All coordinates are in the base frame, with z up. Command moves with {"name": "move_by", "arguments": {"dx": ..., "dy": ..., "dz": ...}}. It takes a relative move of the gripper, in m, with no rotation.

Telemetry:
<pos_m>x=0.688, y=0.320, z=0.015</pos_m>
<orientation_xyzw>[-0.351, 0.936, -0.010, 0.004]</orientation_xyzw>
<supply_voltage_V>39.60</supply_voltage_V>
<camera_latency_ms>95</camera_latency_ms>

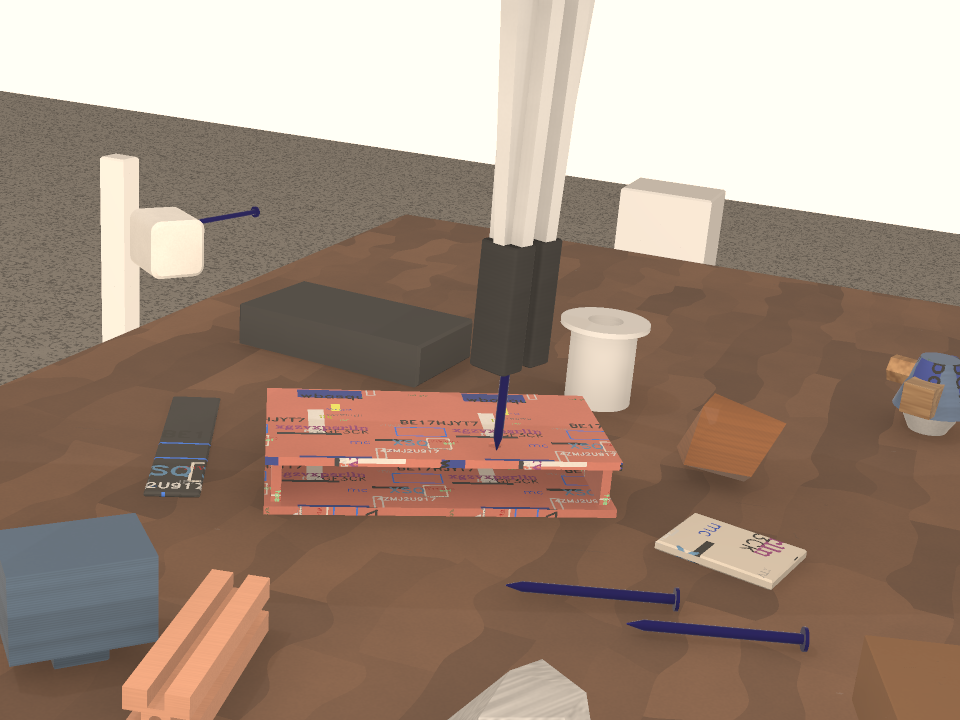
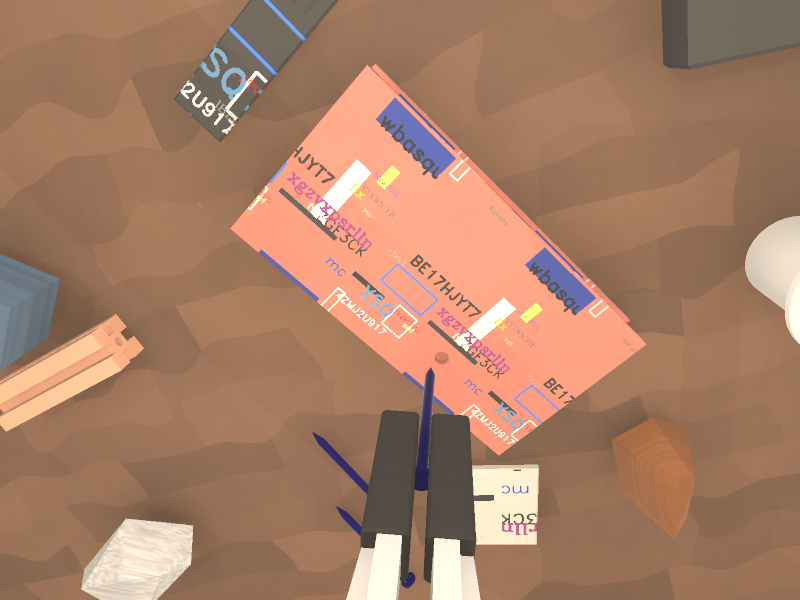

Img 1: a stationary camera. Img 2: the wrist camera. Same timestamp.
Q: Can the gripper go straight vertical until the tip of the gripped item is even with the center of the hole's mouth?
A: {"name": "move_by", "arguments": {"dx": 0.000, "dy": 0.000, "dz": 0.000}}
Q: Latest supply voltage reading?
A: 39.60 V
